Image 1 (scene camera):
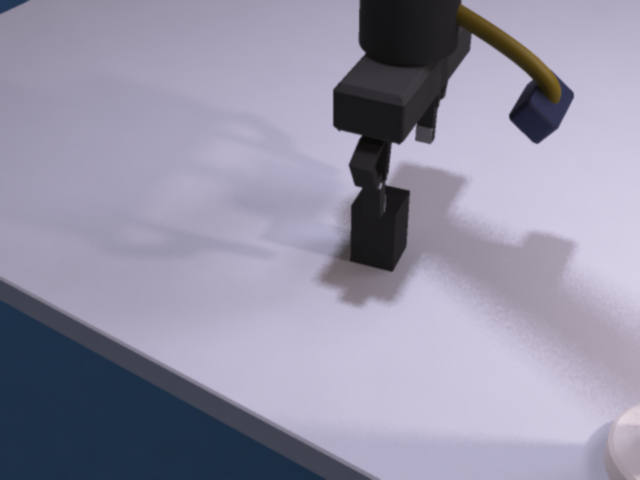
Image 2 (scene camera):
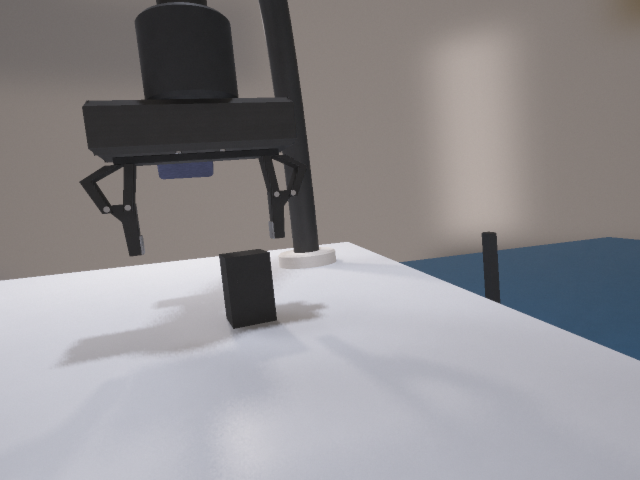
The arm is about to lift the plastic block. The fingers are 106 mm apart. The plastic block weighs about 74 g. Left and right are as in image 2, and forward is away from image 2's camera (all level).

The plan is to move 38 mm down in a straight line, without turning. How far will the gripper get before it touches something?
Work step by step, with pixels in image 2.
Path of the gripper's tip: [211, 245] to [216, 289]
Height above the table: 68 mm to 29 mm
Nothing is in the way.
Answer: All the way
